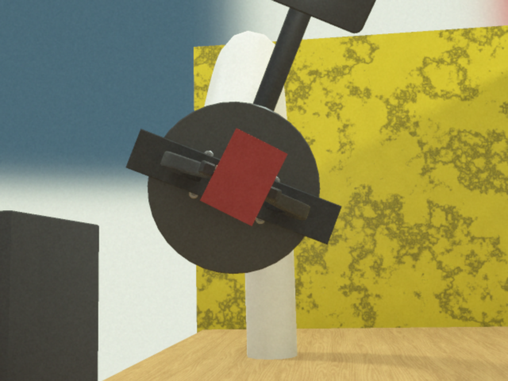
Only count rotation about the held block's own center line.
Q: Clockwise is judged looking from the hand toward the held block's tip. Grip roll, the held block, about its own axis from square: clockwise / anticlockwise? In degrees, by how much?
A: 5° anticlockwise
